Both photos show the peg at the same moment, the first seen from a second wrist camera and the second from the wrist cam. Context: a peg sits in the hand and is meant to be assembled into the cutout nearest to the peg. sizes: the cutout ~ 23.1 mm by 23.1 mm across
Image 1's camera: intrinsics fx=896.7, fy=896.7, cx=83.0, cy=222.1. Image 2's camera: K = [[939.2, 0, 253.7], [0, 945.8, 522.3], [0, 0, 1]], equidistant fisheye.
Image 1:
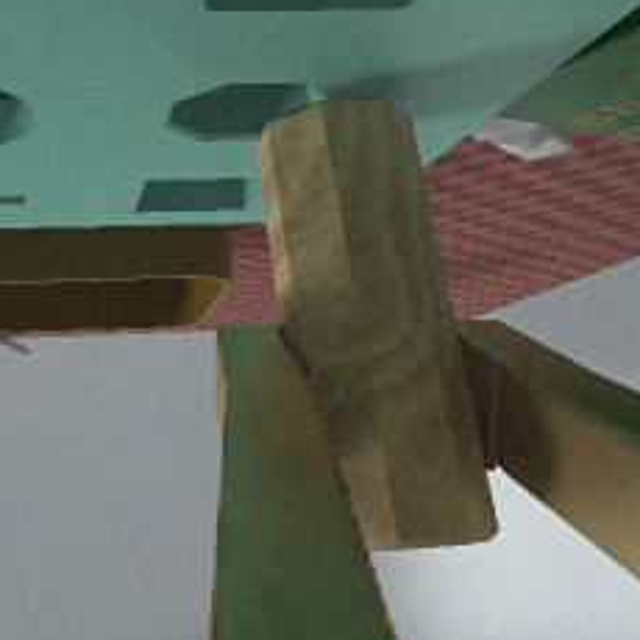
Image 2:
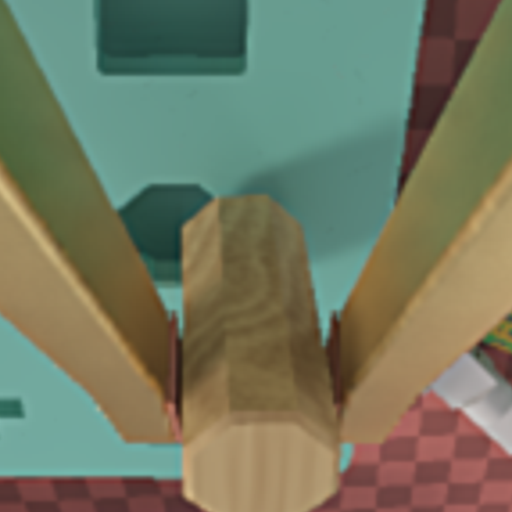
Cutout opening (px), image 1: [246, 114]
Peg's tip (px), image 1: [329, 126]
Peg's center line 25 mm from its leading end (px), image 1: [357, 281]
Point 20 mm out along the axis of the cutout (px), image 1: [256, 239]
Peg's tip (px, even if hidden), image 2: [242, 243]
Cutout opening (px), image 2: [175, 237]
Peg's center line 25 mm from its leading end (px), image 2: [249, 321]
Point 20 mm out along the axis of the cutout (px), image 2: [169, 305]
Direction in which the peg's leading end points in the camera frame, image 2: [-0.05, -0.74, 0.67]
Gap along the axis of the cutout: 2.4 mm
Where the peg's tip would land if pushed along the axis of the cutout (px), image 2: [242, 236]
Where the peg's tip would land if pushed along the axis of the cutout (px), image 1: [328, 111]
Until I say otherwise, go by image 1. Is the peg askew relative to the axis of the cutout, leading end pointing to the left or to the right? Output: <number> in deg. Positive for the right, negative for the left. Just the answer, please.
-4
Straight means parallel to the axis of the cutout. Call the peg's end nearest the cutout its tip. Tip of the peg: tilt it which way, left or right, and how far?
4° to the right
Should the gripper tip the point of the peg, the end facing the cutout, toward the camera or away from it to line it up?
Toward the camera
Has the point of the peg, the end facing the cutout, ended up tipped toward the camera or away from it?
Away from it
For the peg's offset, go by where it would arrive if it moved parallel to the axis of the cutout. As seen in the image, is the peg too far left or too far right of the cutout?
Too far right
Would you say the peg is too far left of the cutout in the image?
No
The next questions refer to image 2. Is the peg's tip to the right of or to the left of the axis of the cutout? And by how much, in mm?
12.7 mm right
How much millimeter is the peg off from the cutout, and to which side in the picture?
12.7 mm to the right
